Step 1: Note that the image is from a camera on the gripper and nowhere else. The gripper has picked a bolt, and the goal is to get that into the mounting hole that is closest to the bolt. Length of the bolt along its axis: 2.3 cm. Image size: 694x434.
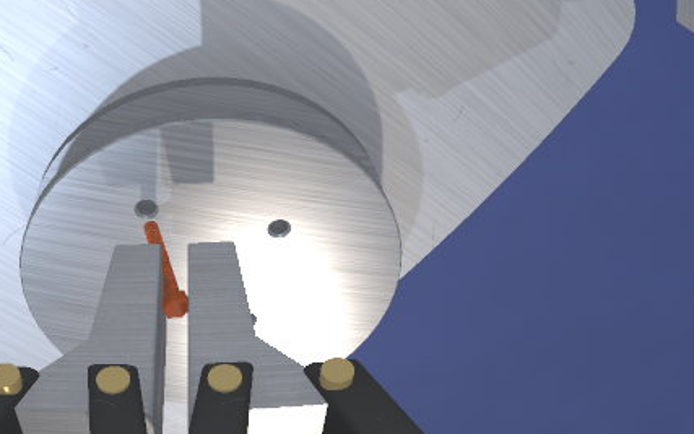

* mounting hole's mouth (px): (146, 209)
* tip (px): (150, 226)
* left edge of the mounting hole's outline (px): (137, 208)
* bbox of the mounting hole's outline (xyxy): [137, 202, 155, 216]
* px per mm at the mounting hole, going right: 5.0
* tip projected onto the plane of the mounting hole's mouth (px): (150, 218)
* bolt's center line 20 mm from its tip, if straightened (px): (145, 294)
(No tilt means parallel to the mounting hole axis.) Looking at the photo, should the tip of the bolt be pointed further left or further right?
It should be pointed further right.
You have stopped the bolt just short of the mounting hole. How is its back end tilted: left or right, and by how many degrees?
Right, 14°
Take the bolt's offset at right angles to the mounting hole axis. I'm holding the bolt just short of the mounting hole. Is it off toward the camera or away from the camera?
It's off away from the camera.
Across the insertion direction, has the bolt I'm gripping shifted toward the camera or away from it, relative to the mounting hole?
It has shifted away from the camera.
